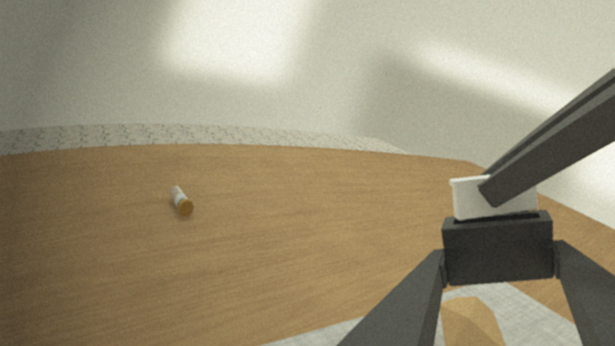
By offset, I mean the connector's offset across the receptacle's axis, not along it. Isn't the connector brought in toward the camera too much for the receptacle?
No
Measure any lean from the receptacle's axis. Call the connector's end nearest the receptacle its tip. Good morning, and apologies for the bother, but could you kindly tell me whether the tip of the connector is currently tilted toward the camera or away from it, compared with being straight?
Toward
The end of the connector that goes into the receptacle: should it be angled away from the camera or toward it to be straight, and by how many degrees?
Away from the camera, 4°
